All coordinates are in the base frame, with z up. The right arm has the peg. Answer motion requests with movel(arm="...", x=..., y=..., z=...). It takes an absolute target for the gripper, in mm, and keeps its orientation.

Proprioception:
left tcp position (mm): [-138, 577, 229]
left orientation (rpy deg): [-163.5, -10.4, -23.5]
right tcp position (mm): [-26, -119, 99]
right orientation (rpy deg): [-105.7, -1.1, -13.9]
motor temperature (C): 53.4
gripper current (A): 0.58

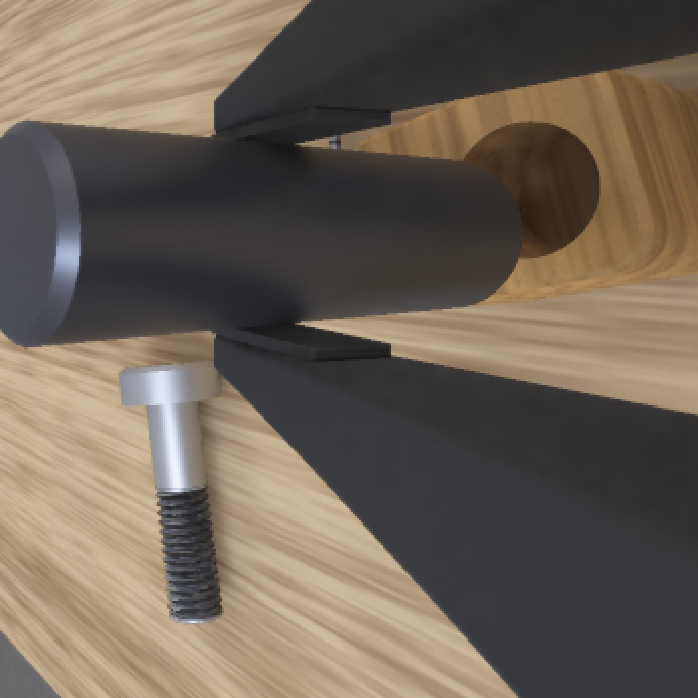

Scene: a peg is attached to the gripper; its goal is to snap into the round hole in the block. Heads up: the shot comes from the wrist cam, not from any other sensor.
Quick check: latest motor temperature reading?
53.4 C
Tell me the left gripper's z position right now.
229
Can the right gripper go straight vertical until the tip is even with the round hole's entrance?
movel(arm="right", x=-26, y=-119, z=78)
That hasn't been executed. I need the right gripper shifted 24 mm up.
movel(arm="right", x=-26, y=-119, z=123)
